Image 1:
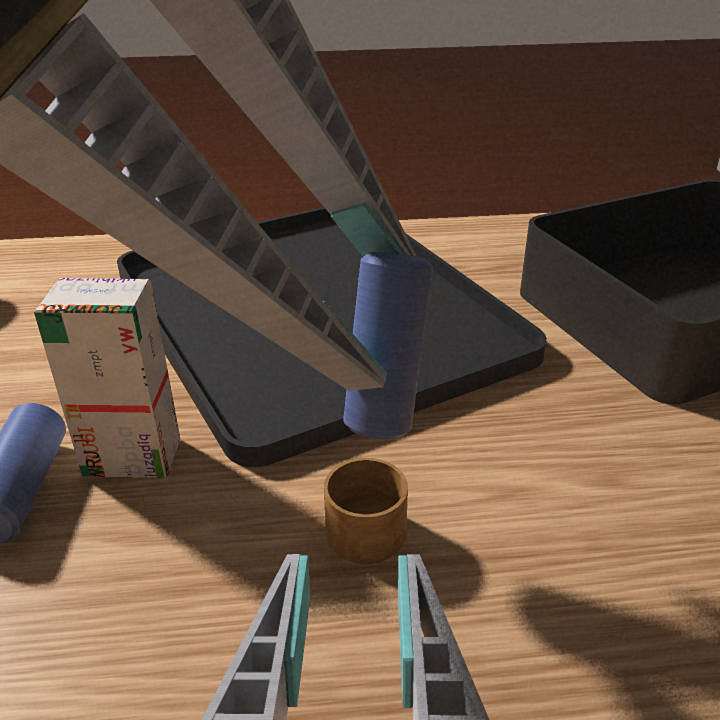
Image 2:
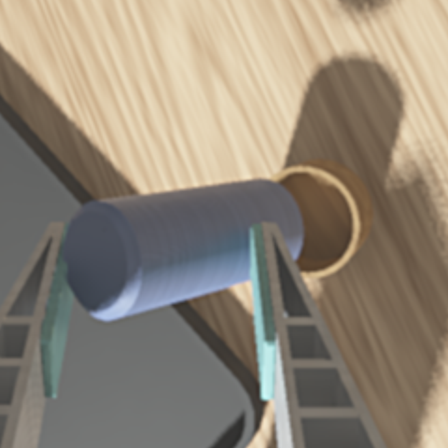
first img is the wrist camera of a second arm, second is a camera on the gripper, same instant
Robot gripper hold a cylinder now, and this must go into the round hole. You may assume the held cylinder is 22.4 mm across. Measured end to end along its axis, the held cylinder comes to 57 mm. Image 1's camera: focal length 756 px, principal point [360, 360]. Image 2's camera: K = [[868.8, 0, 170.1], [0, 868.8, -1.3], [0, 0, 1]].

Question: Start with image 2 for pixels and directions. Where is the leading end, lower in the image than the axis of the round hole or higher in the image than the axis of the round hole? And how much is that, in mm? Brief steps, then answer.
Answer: Leading end at [268, 224], round hole at [303, 221]
Gap along the axis ≈ 23.9 mm
Pushed straight in, it lands at [292, 210]
Its miss has a component of 11.1 px up in the image
Scale that way ≈ 3.85 px/mm
Offset = 11.1 / 3.85 = 2.9 mm
Answer: higher, 2.9 mm
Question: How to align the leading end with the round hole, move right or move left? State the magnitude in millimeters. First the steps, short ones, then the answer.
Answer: Leading end at [268, 224], round hole at [303, 221]
Gap along the axis ≈ 23.9 mm
Pushed straight in, it lands at [292, 210]
Its miss has a component of 10.9 px left
Scale that way ≈ 3.72 px/mm
Offset = 10.9 / 3.72 = 2.9 mm
Answer: right, 2.9 mm
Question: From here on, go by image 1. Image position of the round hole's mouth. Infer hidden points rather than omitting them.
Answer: [365, 486]
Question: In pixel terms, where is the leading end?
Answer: [376, 428]
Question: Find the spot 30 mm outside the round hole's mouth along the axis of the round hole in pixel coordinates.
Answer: [365, 417]
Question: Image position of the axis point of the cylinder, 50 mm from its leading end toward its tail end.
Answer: [395, 277]
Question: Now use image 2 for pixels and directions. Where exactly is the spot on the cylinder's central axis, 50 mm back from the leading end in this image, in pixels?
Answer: [117, 256]
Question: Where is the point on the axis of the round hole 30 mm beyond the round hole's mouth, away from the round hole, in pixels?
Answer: [274, 242]
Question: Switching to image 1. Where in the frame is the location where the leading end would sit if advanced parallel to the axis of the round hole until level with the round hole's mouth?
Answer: [376, 482]
